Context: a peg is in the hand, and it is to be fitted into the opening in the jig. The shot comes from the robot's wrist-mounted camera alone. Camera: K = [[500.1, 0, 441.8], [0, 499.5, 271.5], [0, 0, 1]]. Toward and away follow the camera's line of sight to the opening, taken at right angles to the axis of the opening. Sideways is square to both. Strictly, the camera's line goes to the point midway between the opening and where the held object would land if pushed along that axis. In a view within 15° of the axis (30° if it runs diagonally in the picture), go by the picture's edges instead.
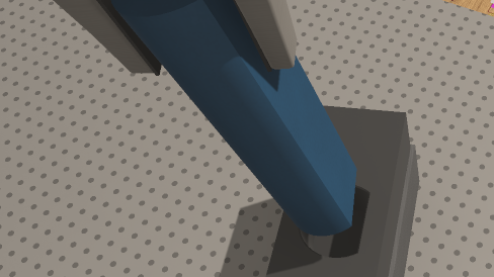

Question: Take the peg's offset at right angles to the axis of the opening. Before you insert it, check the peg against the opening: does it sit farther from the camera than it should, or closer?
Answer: Farther

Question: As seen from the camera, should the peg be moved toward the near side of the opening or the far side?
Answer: near

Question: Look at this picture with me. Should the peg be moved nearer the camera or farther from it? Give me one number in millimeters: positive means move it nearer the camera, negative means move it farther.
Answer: +2 mm

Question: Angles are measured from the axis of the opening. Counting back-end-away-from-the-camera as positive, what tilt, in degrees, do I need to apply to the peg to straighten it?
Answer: -9.5 degrees

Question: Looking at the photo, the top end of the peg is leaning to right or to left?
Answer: left

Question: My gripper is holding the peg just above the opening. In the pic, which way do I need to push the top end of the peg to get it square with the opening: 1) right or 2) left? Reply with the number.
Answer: 1

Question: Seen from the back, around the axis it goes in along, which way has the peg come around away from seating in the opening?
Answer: Counterclockwise

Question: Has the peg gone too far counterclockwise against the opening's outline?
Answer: Yes

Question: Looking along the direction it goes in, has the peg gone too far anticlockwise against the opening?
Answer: Yes
